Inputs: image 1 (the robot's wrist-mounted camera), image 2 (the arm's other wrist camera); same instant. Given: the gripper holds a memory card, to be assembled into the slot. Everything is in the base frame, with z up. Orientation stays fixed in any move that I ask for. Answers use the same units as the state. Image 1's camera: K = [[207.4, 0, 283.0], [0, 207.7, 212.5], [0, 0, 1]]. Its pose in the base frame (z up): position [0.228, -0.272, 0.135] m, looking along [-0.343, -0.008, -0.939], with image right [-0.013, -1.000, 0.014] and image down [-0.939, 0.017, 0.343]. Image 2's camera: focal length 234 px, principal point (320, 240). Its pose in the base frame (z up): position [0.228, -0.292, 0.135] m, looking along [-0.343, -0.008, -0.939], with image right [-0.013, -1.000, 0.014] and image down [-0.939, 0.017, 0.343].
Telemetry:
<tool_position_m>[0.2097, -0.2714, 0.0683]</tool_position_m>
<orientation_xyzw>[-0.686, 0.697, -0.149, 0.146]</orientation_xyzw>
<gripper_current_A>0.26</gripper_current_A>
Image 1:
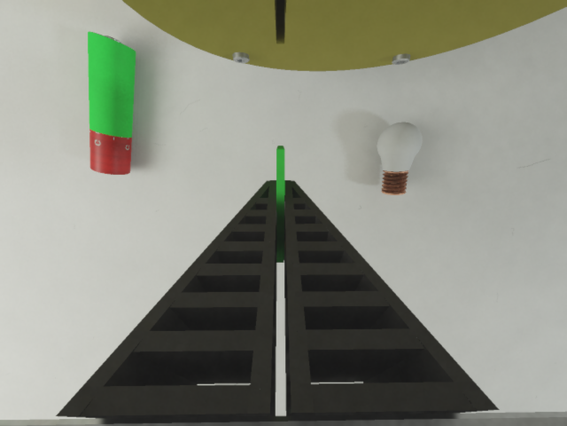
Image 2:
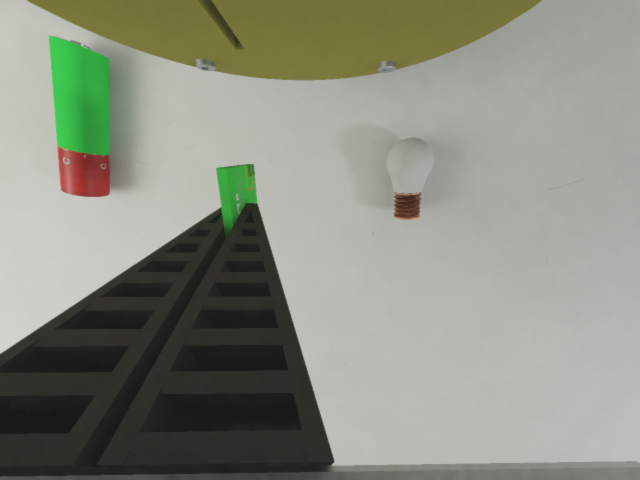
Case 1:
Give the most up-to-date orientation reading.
[-0.686, 0.697, -0.149, 0.146]
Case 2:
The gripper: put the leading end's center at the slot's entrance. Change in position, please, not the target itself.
[0.0292, -0.0005, 0.0000]
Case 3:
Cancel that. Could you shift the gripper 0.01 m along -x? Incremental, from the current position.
[-0.0100, 0.0000, 0.0000]
